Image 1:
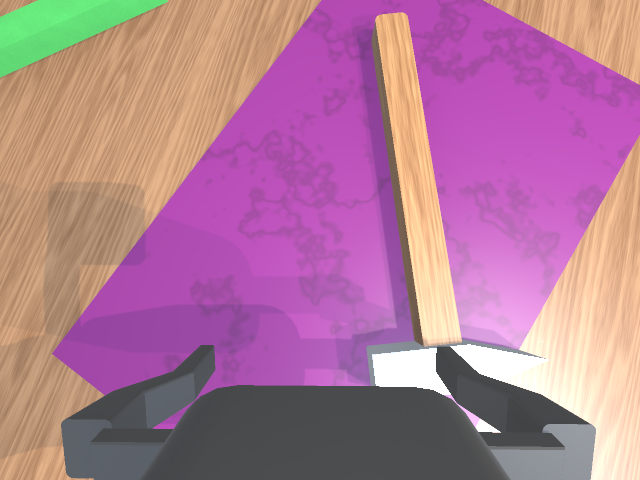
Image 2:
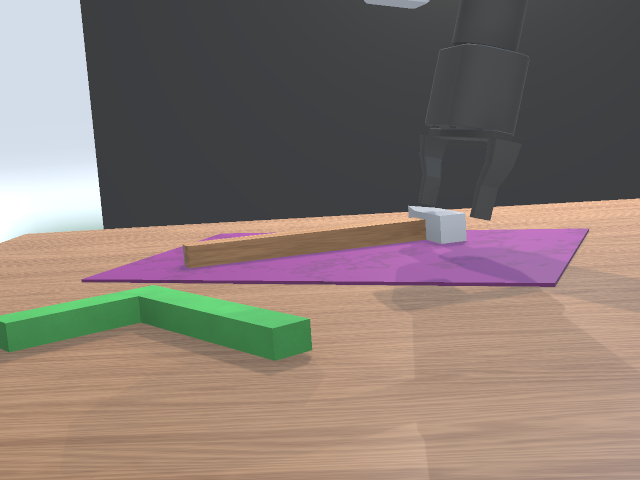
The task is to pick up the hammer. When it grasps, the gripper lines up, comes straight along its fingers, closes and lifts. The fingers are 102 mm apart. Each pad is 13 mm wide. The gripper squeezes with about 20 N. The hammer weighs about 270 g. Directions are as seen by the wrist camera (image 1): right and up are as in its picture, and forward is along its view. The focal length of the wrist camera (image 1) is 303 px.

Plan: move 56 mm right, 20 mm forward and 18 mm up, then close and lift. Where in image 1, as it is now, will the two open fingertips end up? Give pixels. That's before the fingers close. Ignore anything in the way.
(333, 309) and (527, 309)

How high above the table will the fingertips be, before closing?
9 mm

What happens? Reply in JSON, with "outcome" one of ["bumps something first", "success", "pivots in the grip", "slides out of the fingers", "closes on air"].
{"outcome": "success"}
